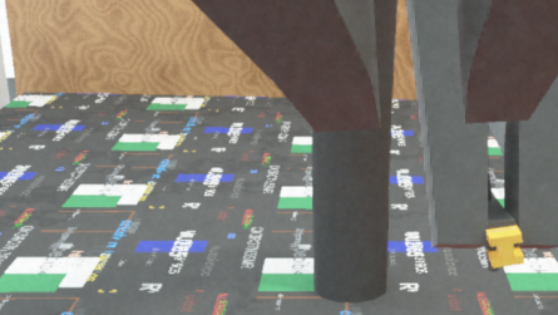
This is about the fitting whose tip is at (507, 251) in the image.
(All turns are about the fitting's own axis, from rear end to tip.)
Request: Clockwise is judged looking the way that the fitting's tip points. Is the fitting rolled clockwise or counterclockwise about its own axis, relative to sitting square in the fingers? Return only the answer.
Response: Clockwise
